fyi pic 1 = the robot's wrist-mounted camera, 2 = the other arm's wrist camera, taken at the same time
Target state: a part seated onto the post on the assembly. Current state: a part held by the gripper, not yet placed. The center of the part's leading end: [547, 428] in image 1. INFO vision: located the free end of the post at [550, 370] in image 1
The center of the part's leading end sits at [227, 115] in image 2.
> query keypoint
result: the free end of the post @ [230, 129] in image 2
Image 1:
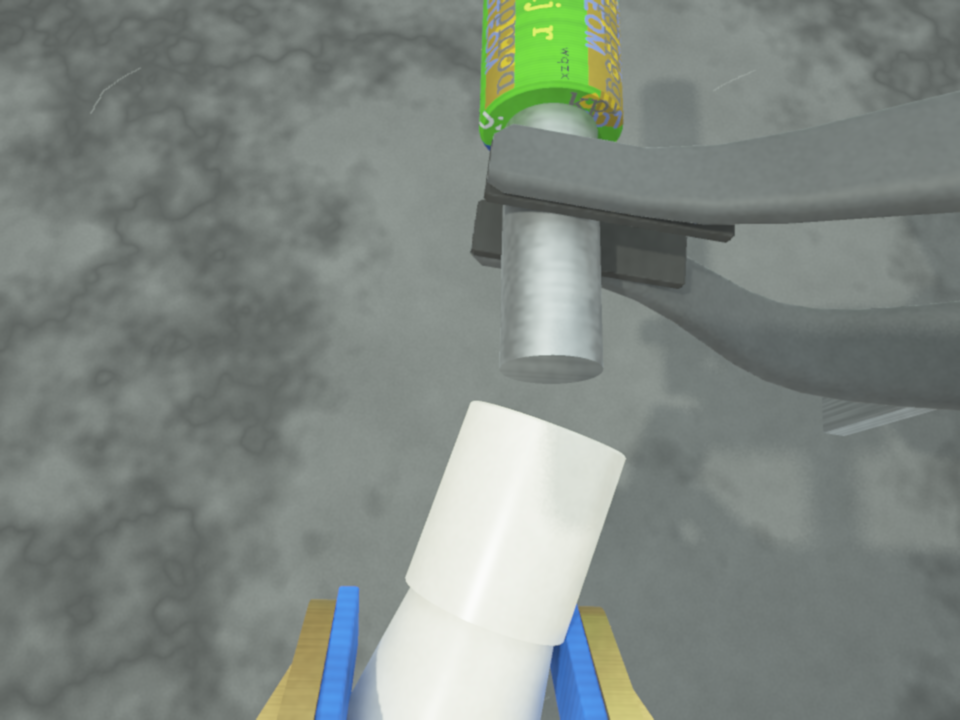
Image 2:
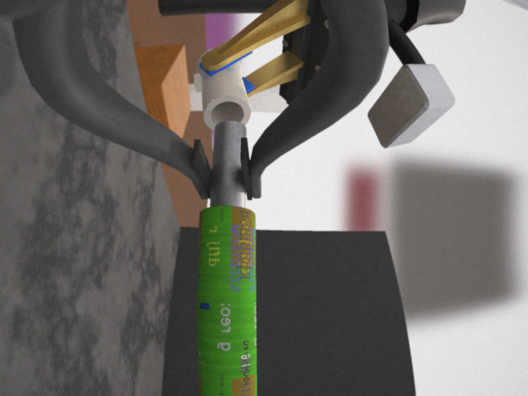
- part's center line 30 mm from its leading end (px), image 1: [461, 670]
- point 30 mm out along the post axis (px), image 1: [551, 632]
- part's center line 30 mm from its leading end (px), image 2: [221, 79]
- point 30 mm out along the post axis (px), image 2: [233, 73]
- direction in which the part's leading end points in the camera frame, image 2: [0.19, 0.80, -0.57]
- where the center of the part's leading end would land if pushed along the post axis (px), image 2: [226, 129]
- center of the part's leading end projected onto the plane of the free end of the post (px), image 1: [547, 374]

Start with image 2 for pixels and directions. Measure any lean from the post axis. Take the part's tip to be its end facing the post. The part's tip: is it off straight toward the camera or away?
Toward, by 19°.

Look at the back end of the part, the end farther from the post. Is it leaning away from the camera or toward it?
Away

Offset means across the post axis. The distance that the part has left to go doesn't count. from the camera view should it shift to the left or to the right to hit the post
to the right

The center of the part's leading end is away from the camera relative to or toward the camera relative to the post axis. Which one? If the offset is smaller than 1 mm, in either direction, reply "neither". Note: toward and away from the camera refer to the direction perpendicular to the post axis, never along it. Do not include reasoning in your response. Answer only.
neither

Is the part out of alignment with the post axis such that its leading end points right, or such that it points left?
right
